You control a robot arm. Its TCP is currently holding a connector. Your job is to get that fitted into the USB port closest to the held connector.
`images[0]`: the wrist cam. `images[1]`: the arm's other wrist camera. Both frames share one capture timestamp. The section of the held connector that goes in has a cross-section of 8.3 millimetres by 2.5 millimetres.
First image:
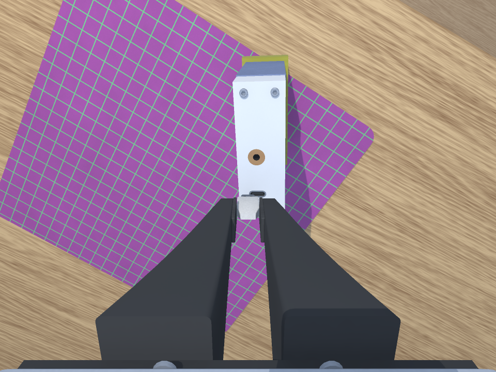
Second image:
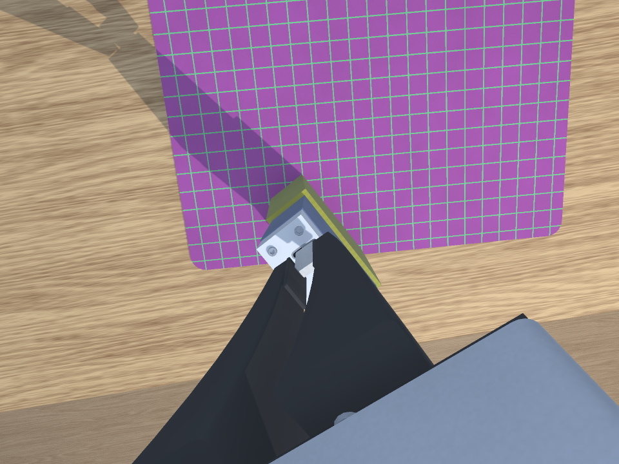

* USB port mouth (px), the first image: [257, 194]
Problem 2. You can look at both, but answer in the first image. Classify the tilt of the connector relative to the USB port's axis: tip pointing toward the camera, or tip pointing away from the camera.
away
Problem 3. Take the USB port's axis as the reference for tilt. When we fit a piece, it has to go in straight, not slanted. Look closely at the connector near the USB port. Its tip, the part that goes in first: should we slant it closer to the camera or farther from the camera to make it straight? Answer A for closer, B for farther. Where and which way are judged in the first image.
A
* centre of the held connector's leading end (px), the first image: [248, 196]
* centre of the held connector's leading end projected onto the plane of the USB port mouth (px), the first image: [248, 194]
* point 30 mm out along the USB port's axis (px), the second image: [298, 267]
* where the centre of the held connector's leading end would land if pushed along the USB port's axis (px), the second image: [309, 243]
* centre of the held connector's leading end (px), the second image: [309, 244]
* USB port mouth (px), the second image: [300, 251]
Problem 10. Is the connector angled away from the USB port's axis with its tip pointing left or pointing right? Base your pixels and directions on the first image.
left
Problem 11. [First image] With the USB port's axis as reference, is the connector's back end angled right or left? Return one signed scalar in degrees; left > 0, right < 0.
-3.6
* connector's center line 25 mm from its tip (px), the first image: [248, 213]
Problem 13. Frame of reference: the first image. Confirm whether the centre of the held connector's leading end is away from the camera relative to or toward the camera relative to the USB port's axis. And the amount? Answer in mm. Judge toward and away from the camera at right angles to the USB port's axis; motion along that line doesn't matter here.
away, 1 mm
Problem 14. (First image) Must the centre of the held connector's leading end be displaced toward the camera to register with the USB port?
yes
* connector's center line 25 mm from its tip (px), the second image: [309, 265]
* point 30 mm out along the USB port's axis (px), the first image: [254, 220]
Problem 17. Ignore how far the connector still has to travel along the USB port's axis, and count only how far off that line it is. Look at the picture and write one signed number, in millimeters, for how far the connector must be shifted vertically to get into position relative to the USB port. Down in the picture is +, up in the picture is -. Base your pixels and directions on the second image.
+4 mm
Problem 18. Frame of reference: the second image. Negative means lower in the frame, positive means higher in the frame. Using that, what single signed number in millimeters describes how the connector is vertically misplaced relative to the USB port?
+4 mm
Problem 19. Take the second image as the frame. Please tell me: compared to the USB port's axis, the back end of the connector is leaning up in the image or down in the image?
down
